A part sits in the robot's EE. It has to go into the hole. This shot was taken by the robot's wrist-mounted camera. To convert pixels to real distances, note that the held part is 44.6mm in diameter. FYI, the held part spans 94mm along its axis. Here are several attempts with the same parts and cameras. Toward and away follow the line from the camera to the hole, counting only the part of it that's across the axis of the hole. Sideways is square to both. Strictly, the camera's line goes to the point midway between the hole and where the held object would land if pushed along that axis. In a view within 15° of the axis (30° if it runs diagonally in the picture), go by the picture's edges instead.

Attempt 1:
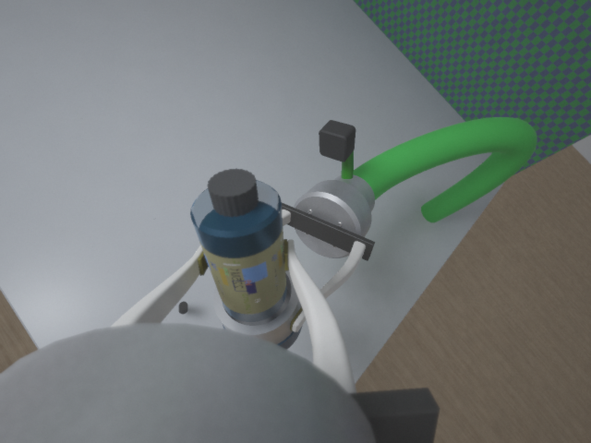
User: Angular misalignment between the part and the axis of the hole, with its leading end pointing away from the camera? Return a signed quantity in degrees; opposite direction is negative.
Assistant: -5
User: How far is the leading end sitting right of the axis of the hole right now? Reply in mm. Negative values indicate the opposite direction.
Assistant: -1.8
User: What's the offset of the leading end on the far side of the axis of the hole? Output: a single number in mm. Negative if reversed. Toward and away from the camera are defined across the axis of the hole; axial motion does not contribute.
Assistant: -5.8
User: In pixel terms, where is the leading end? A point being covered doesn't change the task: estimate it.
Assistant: (254, 293)
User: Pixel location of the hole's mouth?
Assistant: (256, 290)
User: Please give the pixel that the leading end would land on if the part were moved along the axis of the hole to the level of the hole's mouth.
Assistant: (256, 298)
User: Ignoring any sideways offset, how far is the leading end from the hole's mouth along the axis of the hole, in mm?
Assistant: 8.3 mm

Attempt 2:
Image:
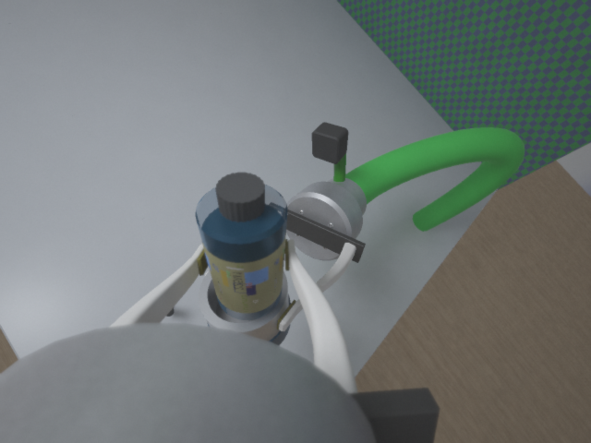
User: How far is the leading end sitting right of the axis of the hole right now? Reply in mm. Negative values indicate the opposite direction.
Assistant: 3.8
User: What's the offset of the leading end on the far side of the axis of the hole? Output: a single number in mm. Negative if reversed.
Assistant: -4.9
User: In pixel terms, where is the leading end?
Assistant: (250, 291)
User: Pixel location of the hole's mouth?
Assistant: (243, 288)
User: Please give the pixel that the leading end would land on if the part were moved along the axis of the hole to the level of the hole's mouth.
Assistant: (250, 292)
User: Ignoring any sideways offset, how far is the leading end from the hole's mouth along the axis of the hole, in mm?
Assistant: 1.8 mm

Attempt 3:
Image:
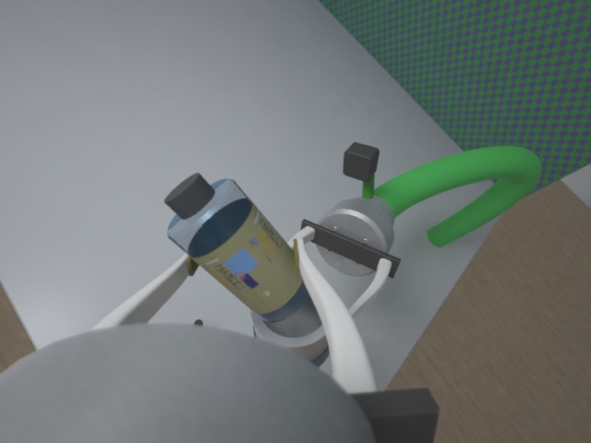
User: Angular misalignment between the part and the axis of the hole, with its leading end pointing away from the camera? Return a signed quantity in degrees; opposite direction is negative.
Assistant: -10
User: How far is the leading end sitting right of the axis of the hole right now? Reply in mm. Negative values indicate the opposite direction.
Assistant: -5.7
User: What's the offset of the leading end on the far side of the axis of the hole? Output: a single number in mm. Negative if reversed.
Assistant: -3.9
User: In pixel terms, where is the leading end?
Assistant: (285, 292)
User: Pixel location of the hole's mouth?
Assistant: (293, 303)
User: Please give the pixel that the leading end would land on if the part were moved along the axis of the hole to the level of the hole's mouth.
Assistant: (286, 308)
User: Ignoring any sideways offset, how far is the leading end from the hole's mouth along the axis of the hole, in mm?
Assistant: 20.8 mm

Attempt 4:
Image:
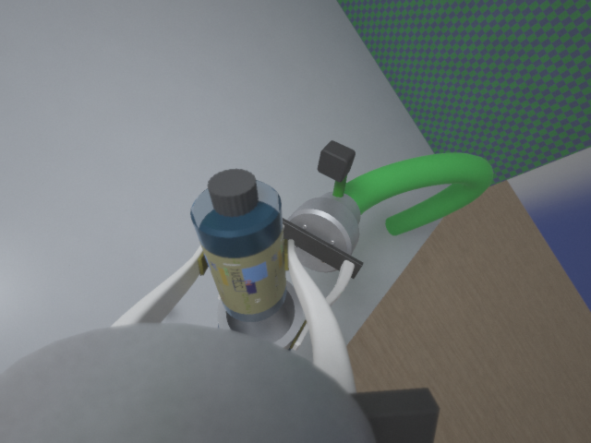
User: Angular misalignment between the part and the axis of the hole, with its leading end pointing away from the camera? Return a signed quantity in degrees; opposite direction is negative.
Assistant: -7
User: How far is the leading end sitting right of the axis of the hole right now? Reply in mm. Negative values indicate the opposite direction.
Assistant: -5.7
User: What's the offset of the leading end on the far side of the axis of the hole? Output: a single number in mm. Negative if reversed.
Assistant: 3.0
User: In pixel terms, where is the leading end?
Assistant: (254, 293)
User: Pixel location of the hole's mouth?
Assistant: (261, 309)
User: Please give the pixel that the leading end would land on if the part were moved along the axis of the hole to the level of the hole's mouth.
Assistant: (253, 304)
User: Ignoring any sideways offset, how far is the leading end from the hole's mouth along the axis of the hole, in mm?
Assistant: 20.1 mm

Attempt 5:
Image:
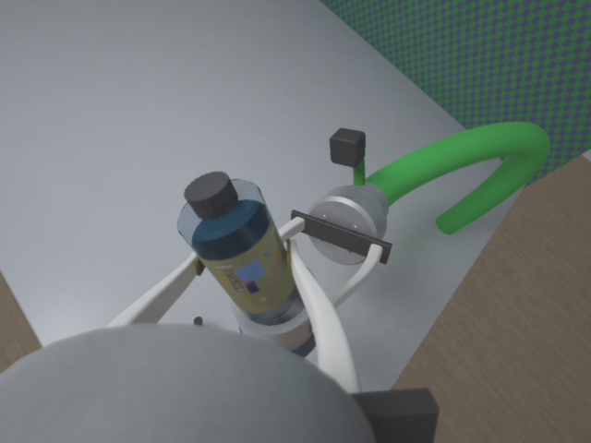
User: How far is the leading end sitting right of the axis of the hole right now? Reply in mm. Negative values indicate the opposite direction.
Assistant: -3.5
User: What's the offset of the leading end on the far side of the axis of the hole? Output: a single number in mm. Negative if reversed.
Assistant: -2.7
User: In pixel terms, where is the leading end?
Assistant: (269, 291)
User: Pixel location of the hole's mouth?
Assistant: (274, 291)
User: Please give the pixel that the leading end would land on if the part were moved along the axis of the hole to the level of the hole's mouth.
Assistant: (270, 295)
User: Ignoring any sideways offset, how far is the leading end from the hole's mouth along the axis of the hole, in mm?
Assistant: 5.5 mm
